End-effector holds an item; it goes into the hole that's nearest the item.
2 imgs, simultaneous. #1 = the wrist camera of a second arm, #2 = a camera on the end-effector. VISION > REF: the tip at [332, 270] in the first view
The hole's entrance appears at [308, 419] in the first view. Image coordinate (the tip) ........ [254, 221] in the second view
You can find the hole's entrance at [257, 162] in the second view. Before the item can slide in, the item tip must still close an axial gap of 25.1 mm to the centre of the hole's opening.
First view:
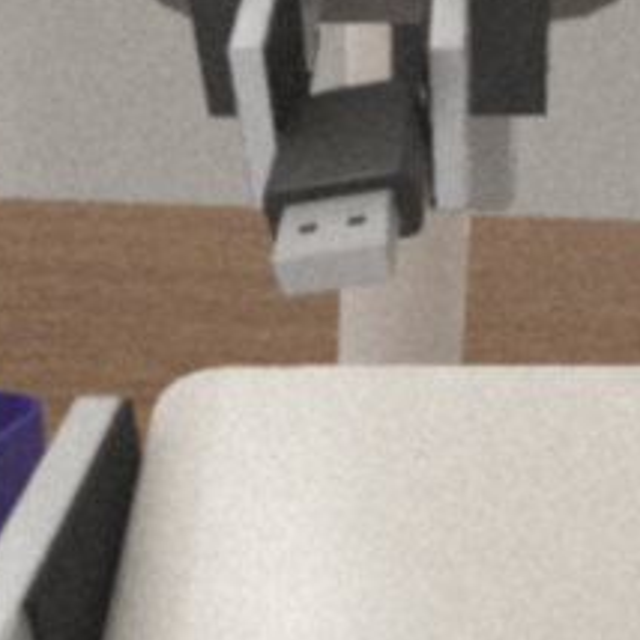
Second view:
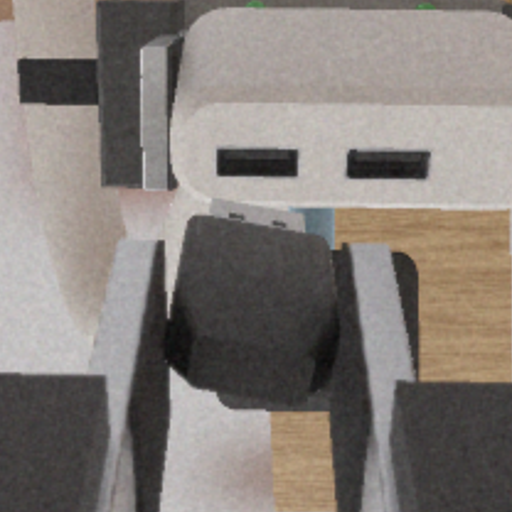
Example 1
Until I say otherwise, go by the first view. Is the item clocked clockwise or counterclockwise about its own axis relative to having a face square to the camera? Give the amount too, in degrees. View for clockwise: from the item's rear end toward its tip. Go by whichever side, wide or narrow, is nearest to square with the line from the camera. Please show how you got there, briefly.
Across its tip, its midline runs from [276, 279] to [390, 261]
Square to the camera, that would run from [274, 259] to [390, 282]
So it's rolled about 23° clockwise
=> 23° clockwise

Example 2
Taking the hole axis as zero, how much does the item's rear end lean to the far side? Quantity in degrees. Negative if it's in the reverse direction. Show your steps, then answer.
Tip at [332, 270]
30 mm back along its center line: [354, 144]
If it were straight, that would be at [352, 100]
The difference has a component of 40.2 px to the far side
At about 7.12 px/mm, that's 40.2 / 7.12 = 5.6 mm
Its rear end leans asin(5.6 / 30) = 11° that way, so its tip points to the near side
=> 11

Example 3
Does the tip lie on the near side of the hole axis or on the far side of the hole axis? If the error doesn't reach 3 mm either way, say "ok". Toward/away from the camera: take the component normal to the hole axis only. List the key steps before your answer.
The first view: tip at [332, 270], hole at [308, 419]
The second view: tip at [254, 221], hole at [257, 162]
Let g be the gap along the axis, d the offset away from the first view's camera, and s the offset to the right in the first view
s ≈ 0.7 mm
In the first view it looks 15.5 mm out along the axis: 0.74 g - 0.67 d = 15.5
In the second view it looks 7.4 mm out along the axis: 0.46 g - 0.87 d - 0.16 s = 7.4
Solving: g = 25.2 mm, d = 4.7 mm
=> Far side

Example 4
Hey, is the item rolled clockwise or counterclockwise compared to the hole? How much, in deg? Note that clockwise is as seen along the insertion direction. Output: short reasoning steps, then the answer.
Across its tip, its midline runs from [276, 279] to [390, 261]
Matched to the hole, that would run from [274, 271] to [391, 270]
So it's rolled about 10° clockwise
=> 10° clockwise

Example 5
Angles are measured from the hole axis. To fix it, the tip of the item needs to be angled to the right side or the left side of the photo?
It needs to be angled to the right side.

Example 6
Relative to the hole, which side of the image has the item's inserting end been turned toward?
Left

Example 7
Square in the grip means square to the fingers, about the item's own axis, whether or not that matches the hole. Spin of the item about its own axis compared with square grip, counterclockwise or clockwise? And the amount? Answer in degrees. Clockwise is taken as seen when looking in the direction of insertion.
10° clockwise
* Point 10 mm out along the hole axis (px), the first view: [317, 340]
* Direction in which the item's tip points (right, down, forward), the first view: [0.00, 0.64, -0.76]
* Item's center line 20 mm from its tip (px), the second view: [253, 282]
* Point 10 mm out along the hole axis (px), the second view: [256, 195]
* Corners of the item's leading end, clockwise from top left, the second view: [211, 196], [304, 213], [297, 246], [205, 229]
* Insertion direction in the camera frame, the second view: [0.03, -0.62, 0.79]
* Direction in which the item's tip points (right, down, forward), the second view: [0.03, -0.46, 0.89]
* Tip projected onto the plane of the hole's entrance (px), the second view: [256, 133]
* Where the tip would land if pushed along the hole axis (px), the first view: [312, 454]
